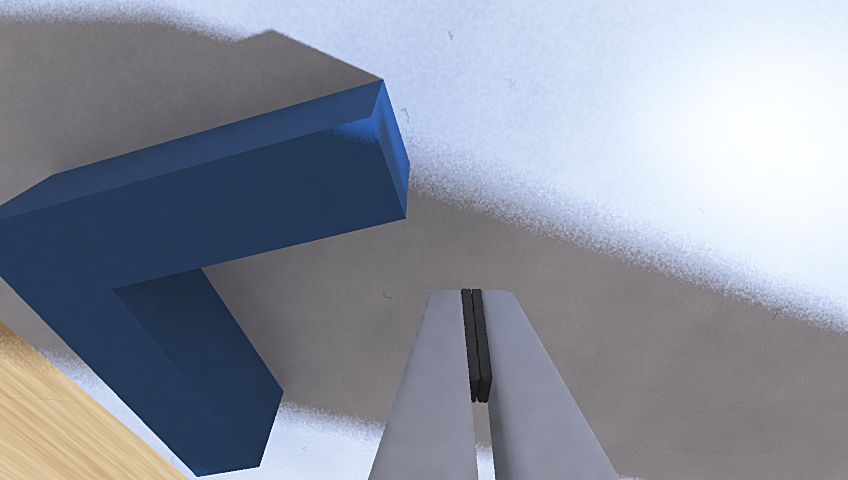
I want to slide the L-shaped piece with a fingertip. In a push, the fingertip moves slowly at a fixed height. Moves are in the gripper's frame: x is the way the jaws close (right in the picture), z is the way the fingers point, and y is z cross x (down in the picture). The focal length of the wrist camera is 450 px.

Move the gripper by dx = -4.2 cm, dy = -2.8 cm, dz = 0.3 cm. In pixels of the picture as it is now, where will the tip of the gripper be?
(243, 172)

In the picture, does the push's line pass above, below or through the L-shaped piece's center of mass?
Above it

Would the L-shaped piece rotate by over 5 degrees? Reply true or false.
true

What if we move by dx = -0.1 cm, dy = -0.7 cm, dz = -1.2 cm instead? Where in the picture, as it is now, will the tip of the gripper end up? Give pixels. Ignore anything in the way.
(474, 324)
